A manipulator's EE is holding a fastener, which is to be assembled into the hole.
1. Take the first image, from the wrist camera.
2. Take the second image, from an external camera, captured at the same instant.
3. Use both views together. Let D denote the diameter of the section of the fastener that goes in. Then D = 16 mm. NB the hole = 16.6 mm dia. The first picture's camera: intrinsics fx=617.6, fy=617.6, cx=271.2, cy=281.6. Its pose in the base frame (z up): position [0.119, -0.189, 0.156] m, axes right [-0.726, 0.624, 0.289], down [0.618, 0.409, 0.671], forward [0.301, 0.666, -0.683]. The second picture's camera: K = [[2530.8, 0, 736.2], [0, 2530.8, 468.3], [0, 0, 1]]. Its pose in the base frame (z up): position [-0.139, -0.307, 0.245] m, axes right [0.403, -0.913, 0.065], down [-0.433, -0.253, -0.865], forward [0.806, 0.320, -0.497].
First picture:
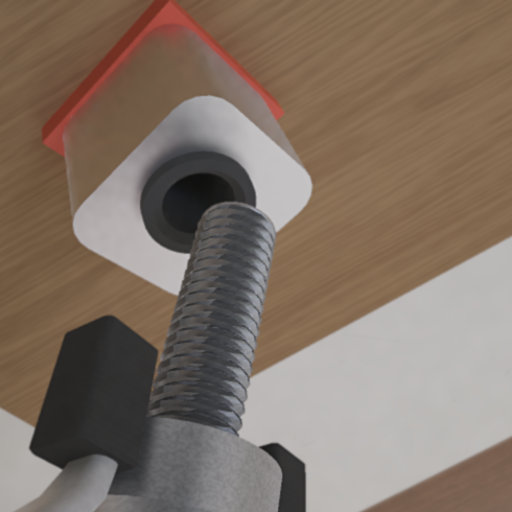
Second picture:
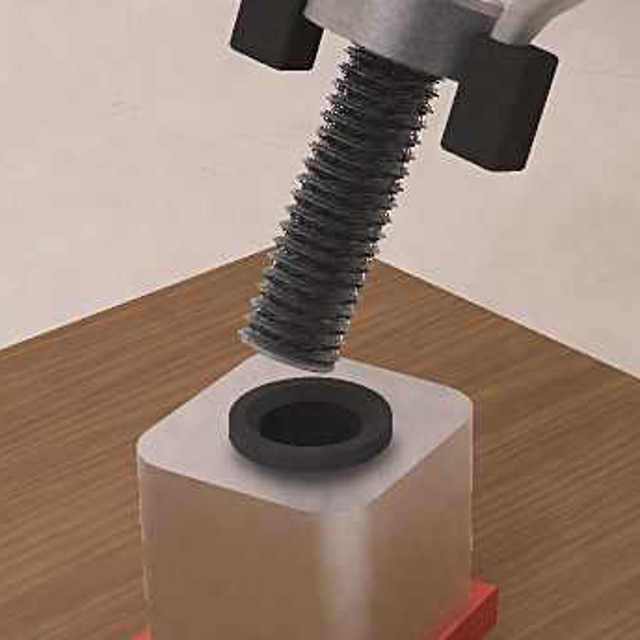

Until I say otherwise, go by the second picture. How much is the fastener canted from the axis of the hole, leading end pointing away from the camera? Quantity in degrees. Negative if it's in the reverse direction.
-14.7
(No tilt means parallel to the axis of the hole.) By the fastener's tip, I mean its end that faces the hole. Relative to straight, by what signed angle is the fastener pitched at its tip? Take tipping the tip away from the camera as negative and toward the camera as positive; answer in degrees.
+14.7°
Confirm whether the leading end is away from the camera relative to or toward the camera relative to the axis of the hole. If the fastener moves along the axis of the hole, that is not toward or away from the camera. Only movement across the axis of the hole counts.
toward
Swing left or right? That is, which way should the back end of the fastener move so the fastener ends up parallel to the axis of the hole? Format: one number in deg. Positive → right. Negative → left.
-21.2
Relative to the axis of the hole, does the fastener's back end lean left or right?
right
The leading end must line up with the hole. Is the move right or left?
right
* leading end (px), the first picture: [238, 228]
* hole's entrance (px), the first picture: [200, 209]
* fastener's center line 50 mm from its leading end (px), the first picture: [183, 465]
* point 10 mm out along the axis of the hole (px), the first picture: [210, 237]
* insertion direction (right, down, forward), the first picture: [-0.29, -0.67, 0.68]
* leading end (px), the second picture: [286, 353]
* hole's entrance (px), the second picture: [310, 414]
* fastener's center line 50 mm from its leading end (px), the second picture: [400, 49]
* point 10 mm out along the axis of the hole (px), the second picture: [309, 359]
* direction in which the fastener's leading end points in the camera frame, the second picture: [-0.38, 0.91, 0.19]
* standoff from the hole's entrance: 14 mm
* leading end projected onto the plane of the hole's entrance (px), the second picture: [288, 433]
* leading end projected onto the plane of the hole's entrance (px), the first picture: [222, 188]
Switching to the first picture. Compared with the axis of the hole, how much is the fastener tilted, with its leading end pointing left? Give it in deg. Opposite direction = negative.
-25.5
